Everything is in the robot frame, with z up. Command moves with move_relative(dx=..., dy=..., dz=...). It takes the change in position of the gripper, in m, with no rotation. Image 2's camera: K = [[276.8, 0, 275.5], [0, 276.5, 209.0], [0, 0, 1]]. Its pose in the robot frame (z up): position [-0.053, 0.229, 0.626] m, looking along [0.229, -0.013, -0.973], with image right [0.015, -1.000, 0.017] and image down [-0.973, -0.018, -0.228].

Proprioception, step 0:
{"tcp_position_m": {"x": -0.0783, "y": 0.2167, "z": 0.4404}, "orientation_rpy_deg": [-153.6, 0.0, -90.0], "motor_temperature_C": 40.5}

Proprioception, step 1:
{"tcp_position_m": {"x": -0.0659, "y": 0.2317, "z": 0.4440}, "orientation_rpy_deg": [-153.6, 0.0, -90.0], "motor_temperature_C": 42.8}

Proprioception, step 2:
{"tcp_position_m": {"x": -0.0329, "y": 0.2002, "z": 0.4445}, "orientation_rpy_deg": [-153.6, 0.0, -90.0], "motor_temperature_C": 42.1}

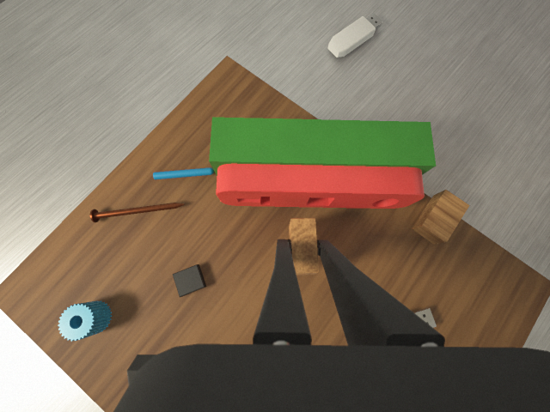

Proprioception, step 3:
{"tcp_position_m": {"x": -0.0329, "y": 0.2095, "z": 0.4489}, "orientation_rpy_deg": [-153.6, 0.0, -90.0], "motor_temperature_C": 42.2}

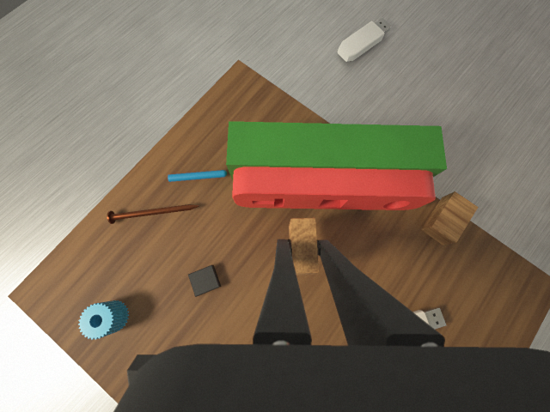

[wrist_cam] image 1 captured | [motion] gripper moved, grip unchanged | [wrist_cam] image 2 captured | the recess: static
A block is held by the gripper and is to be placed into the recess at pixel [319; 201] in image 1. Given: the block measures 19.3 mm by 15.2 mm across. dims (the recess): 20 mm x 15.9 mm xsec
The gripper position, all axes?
{"x": -0.0329, "y": 0.2095, "z": 0.4489}

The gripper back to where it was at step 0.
move_relative(dx=-0.0454, dy=0.0072, dz=-0.0085)
